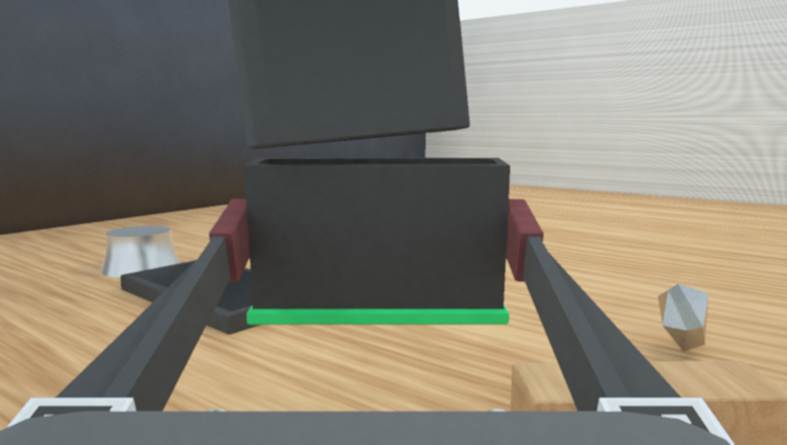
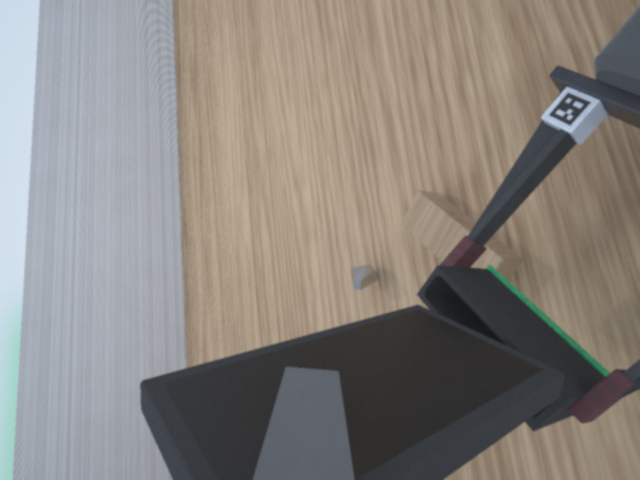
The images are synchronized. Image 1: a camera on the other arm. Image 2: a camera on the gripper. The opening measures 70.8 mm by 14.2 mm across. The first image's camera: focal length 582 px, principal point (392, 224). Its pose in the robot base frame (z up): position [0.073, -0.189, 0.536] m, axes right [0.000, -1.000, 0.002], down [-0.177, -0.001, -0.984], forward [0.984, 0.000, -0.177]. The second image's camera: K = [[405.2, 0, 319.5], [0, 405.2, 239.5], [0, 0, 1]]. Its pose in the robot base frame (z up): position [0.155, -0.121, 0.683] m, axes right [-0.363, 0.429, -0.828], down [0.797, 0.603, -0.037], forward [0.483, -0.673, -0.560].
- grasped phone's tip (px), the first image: (364, 138)
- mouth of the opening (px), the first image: (378, 161)
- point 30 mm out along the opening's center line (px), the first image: (377, 58)
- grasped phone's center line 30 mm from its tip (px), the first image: (353, 35)
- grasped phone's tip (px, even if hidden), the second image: (478, 344)
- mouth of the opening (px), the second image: (479, 338)
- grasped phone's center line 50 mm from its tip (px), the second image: (396, 379)
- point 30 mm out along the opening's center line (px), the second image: (435, 343)
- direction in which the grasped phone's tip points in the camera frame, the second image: [0.80, -0.09, 0.60]
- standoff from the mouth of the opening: 7 mm
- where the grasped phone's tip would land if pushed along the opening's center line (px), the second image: (487, 343)
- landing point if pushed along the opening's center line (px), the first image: (365, 161)
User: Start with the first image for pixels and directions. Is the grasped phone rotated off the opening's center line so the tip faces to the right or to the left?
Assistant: right
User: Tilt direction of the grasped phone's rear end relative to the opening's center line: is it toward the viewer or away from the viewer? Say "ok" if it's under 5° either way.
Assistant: away
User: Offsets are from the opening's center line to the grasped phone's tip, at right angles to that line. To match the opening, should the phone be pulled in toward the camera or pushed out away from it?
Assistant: Pushed out
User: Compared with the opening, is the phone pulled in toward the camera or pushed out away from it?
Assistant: Pulled in
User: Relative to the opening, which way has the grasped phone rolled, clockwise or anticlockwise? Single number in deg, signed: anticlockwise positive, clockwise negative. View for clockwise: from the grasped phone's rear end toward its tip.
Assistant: 23
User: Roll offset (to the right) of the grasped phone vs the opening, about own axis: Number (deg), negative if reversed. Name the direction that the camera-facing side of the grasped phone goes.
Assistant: 23
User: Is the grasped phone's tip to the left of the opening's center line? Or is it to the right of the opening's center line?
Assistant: left
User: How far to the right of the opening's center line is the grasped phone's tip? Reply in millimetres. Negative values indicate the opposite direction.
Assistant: -4
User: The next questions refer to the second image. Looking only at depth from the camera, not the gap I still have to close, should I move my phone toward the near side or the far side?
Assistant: Toward the far side.
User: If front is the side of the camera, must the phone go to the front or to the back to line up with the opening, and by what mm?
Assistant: To the back, 3 mm.
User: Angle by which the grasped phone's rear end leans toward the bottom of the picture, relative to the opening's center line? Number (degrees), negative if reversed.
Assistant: 9
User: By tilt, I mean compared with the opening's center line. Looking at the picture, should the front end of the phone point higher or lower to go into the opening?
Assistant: lower
